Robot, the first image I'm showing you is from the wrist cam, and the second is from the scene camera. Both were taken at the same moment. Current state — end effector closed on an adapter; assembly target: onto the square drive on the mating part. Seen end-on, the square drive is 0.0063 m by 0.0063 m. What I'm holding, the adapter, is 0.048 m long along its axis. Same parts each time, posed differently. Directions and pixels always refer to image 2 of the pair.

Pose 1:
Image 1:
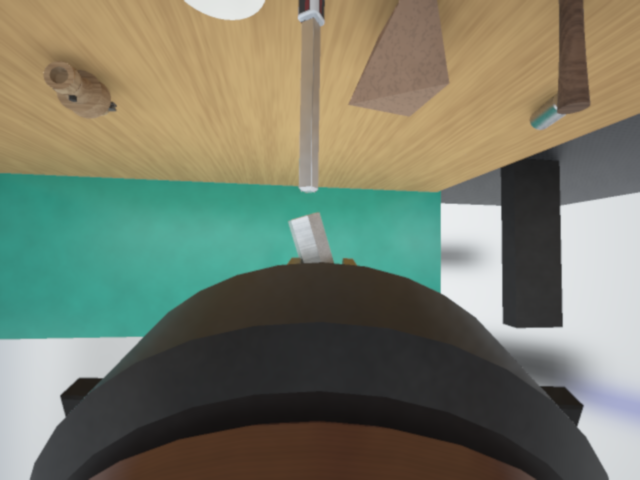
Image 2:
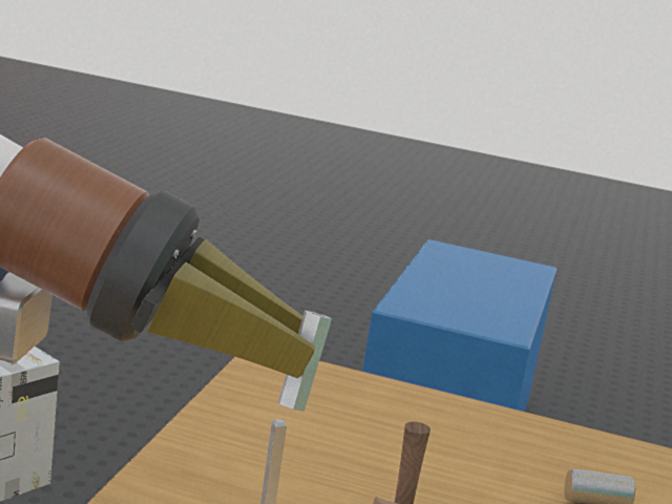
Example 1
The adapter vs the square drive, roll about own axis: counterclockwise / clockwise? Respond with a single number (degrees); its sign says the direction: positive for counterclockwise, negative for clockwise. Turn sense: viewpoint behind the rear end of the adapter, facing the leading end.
-13.3
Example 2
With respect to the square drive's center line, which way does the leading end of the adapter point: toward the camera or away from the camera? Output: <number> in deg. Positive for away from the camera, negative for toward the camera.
-16.5
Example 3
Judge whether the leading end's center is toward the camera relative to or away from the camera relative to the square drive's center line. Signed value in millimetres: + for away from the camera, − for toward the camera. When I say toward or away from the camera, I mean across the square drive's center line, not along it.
-2.8
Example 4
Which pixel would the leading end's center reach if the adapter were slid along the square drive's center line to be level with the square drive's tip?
[288, 424]
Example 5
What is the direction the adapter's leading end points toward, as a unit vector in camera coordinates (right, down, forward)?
[-0.28, 0.96, 0.02]
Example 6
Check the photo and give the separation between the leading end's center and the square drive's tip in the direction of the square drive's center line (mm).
10.2

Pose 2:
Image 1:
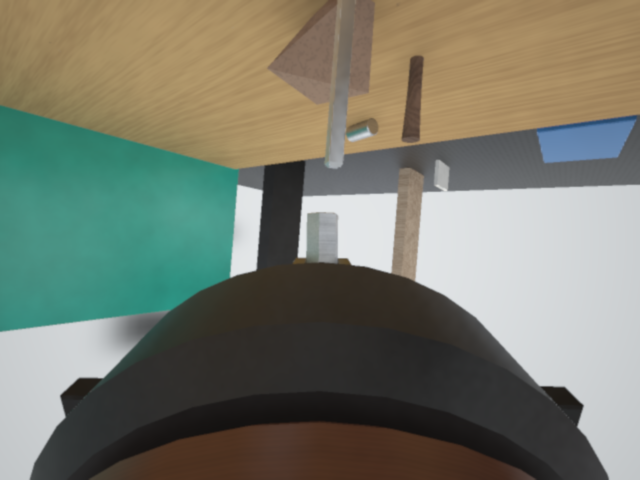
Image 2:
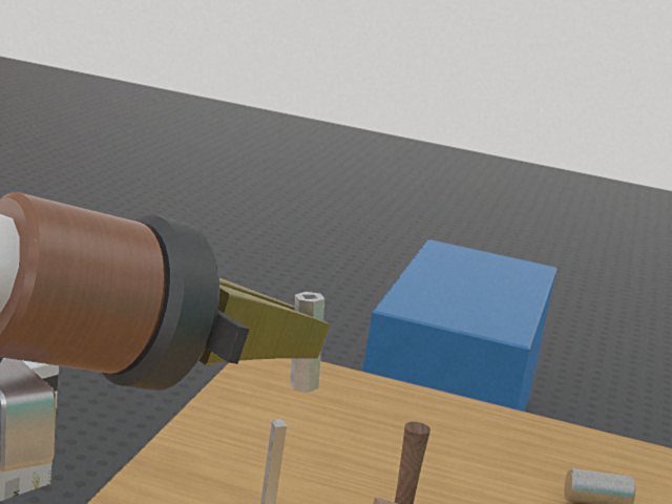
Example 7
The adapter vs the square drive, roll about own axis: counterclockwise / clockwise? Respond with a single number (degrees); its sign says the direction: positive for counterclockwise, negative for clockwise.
-2.4
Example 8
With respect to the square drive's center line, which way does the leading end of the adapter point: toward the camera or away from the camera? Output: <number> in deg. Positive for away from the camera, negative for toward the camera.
-1.4
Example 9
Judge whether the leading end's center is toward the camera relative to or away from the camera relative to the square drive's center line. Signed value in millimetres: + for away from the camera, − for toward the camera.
3.9
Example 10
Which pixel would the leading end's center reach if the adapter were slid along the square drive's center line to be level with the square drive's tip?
[299, 420]
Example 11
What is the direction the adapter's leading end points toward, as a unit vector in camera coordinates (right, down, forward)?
[-0.07, 0.96, 0.29]
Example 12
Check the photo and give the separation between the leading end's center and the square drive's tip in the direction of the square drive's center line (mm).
19.0

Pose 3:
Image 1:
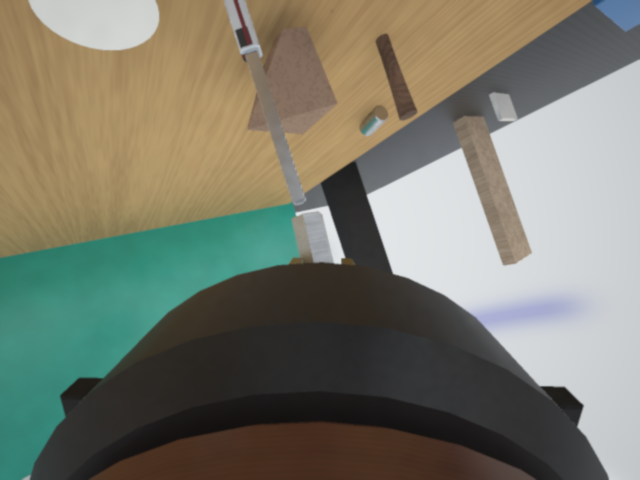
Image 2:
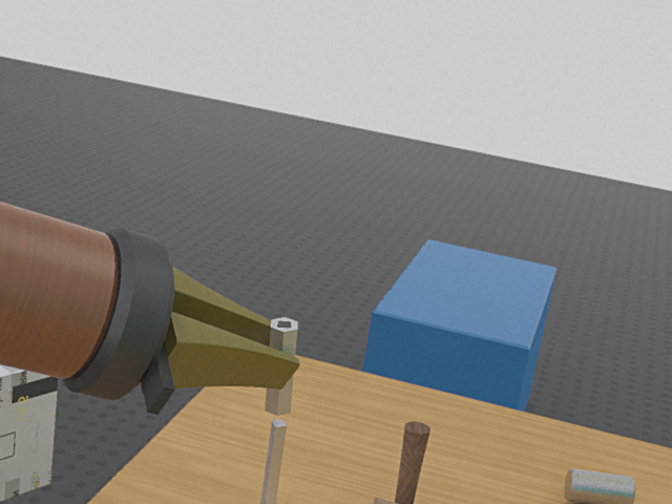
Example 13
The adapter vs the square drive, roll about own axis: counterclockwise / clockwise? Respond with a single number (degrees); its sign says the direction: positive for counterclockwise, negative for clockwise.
-18.6
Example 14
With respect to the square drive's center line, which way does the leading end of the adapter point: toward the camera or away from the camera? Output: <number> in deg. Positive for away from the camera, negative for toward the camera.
6.6
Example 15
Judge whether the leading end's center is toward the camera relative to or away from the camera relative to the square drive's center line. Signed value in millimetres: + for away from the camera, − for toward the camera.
0.7
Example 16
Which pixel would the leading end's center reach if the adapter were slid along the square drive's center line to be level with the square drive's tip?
[276, 419]
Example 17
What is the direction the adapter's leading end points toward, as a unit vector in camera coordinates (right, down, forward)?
[-0.09, 0.90, 0.42]
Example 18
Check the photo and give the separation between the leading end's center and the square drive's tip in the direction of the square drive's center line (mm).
6.7
